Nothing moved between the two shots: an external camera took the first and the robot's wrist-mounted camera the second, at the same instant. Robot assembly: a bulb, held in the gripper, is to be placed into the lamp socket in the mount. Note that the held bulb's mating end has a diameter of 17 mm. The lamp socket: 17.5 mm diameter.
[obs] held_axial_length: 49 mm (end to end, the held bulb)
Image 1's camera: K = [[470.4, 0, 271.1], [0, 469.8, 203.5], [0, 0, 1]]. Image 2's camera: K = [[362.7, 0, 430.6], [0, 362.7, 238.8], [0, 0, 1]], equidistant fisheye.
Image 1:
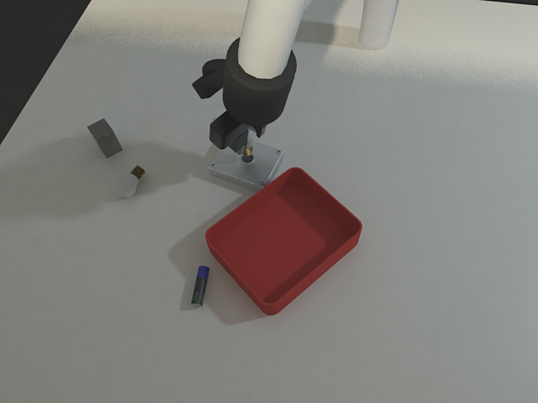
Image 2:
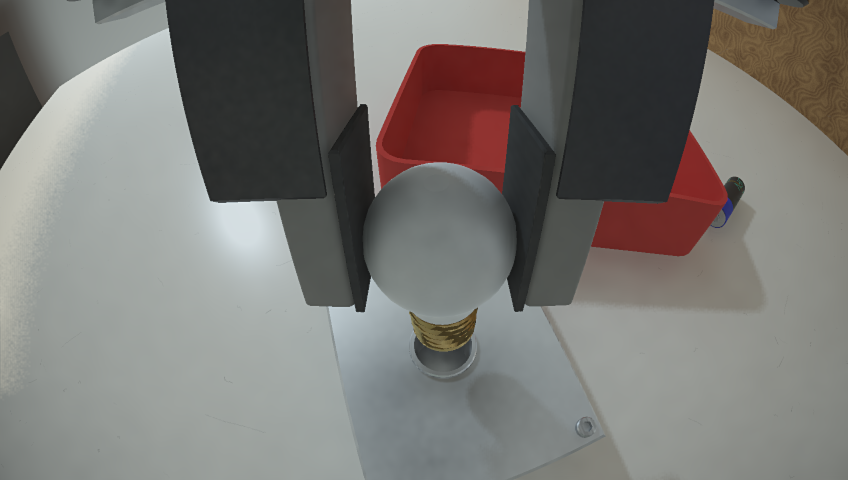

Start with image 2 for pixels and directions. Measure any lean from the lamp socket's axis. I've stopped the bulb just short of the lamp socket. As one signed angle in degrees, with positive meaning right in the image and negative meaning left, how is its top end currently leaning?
-3.2°
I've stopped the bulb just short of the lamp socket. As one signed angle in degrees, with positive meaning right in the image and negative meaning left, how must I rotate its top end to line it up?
3.2°
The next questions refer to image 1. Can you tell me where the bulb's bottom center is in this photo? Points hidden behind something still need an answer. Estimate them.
[246, 151]
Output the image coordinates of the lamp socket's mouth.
[247, 157]
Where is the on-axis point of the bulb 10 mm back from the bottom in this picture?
[246, 147]
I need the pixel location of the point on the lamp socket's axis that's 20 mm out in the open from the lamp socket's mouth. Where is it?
[246, 149]
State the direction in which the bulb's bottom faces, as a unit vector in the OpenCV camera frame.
[0.00, 0.55, 0.84]
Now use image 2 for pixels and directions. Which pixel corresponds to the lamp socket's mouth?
[443, 344]
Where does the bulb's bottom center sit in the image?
[444, 323]
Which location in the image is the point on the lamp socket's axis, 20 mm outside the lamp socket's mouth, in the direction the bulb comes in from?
[445, 314]
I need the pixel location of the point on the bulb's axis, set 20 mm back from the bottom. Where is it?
[442, 284]
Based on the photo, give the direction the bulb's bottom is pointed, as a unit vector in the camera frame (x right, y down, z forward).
[0.05, 0.63, 0.77]
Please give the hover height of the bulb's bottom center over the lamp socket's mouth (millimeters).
14.4
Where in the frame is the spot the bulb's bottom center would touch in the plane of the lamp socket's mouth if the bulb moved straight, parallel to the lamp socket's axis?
[442, 344]
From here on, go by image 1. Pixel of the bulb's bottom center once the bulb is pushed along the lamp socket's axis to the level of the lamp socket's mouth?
[247, 157]
